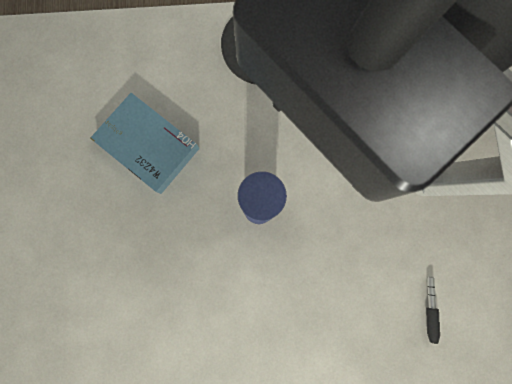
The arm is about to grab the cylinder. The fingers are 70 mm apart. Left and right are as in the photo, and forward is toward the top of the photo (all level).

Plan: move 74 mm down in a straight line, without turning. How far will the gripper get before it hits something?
All the way
